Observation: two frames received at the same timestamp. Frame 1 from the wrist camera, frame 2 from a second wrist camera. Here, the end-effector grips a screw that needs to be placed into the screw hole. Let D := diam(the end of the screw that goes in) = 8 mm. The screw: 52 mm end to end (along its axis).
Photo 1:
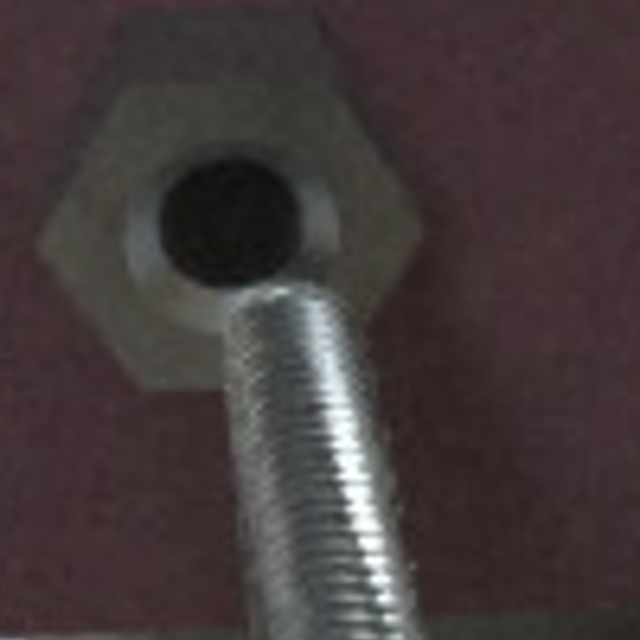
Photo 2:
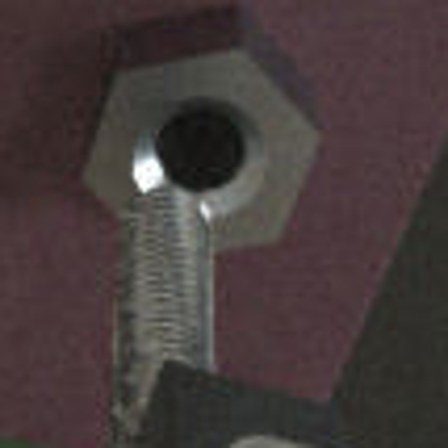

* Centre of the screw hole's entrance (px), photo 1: (232, 239)
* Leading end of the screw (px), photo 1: (294, 344)
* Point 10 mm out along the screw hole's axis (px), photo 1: (241, 320)
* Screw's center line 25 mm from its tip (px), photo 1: (331, 597)
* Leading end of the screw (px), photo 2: (166, 223)
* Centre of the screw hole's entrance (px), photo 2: (200, 159)
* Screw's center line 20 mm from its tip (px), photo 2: (163, 342)
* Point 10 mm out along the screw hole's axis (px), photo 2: (201, 209)
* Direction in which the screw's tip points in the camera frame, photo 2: [0.00, -0.56, 0.83]
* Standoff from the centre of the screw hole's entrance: 8.9 mm
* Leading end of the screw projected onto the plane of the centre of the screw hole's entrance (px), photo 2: (167, 179)
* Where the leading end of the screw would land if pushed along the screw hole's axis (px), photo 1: (283, 272)
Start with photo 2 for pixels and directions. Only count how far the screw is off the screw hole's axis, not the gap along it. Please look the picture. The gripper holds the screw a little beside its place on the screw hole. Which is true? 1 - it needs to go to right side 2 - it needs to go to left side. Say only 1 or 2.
1
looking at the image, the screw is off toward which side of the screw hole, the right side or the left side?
the left side
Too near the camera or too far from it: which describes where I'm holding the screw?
Too far from it.
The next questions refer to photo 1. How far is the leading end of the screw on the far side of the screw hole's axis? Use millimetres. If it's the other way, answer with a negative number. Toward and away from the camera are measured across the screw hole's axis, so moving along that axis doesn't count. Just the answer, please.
2.5
